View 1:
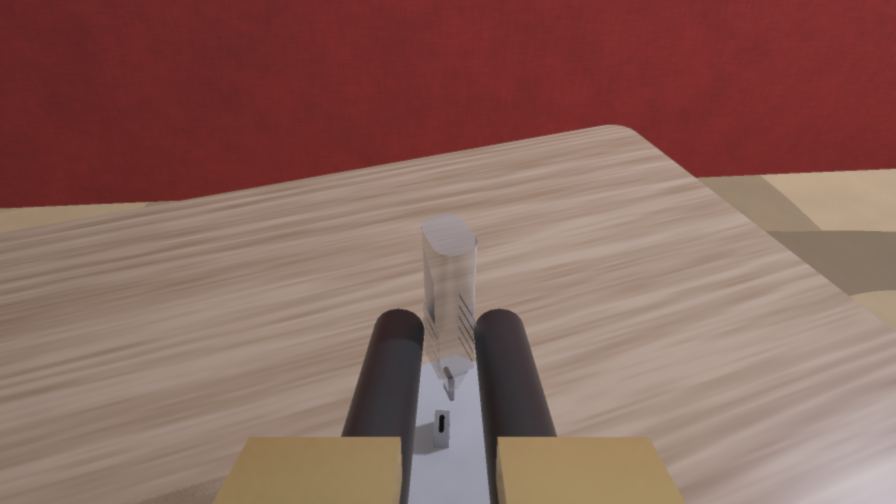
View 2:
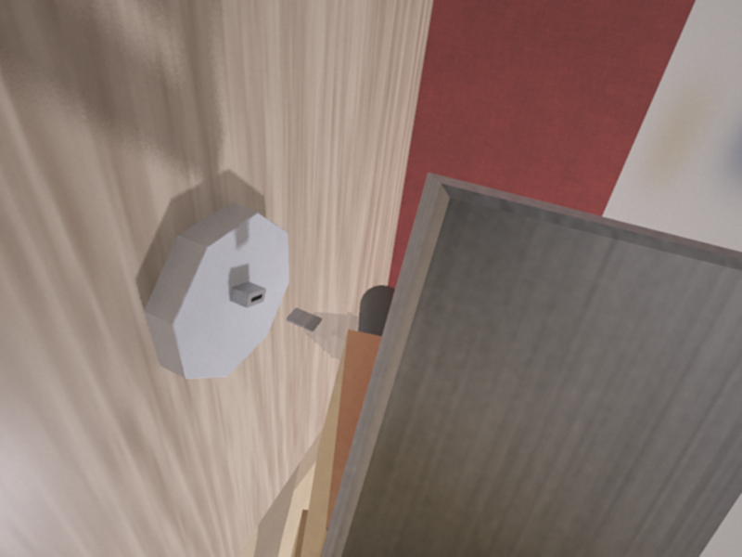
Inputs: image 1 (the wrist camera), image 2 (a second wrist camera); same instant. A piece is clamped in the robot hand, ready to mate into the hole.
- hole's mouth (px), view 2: (256, 298)
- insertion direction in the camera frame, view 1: [0.00, 0.75, 0.66]
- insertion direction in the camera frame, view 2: [-0.90, -0.33, 0.28]
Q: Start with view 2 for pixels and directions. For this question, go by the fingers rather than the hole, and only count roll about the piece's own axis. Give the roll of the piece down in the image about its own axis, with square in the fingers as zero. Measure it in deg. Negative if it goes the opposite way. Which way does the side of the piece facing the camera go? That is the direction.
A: 23
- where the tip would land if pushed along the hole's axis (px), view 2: (262, 301)
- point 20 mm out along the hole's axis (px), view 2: (309, 320)
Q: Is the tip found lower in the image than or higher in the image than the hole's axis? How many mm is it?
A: lower, 0.4 mm
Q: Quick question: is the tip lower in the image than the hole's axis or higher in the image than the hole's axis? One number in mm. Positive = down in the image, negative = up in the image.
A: 0.4
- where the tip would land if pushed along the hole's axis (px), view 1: (448, 413)
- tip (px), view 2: (291, 314)
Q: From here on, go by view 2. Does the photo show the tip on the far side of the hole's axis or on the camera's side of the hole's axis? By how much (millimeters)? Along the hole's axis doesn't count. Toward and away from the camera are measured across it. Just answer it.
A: far side, 4.2 mm
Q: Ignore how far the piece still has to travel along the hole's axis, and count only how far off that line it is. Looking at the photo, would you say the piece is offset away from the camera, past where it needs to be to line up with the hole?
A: Yes
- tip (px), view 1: (448, 393)
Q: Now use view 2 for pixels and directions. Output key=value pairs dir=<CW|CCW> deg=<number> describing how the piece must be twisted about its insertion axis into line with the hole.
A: dir=CW deg=25
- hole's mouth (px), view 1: (441, 423)
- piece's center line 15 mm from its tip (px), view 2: (331, 330)
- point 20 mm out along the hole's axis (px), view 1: (441, 387)
